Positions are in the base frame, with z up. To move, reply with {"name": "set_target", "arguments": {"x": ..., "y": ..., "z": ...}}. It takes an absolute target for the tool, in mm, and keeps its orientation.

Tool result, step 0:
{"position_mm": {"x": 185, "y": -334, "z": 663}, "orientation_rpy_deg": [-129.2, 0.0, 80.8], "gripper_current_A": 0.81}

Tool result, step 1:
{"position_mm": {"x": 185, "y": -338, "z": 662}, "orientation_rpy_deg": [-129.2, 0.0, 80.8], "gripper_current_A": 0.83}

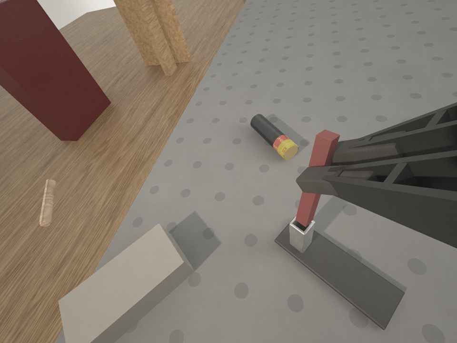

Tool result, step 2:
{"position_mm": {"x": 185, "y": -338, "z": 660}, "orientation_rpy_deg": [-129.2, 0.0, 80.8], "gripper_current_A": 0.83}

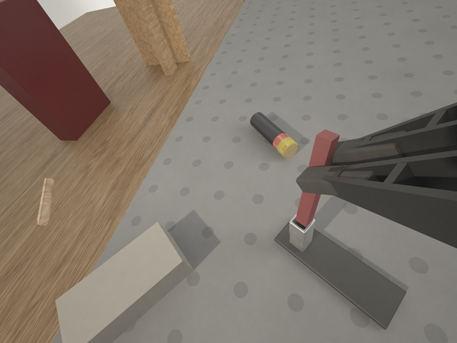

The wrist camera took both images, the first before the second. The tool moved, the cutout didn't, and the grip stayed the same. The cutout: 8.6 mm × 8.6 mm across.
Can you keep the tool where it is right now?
{"name": "set_target", "arguments": {"x": 185, "y": -338, "z": 660}}
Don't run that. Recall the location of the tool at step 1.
{"x": 185, "y": -338, "z": 662}
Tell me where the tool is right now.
{"x": 185, "y": -338, "z": 660}
